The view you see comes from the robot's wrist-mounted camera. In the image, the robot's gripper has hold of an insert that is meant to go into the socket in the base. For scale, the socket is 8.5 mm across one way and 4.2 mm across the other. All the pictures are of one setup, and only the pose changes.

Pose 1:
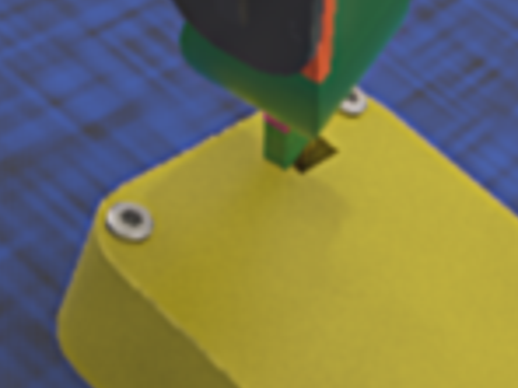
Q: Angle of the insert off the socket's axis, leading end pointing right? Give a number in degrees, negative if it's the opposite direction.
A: 10.4
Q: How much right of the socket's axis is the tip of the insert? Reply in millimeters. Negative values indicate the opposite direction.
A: -2.8
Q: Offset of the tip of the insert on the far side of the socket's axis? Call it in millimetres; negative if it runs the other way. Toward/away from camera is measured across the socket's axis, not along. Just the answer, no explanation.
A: -2.5

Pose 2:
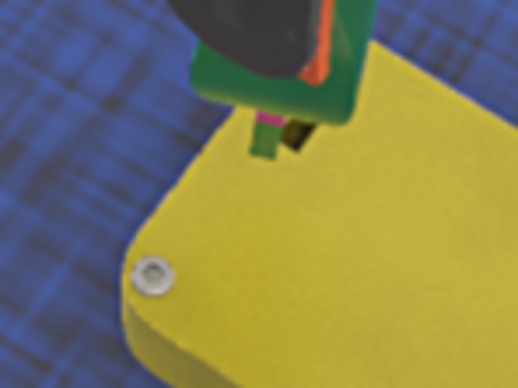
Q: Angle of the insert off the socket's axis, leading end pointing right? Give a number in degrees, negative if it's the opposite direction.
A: -0.2
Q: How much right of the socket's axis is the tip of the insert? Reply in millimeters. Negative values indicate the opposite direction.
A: -4.3
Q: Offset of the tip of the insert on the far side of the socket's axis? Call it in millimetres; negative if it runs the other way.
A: -10.4
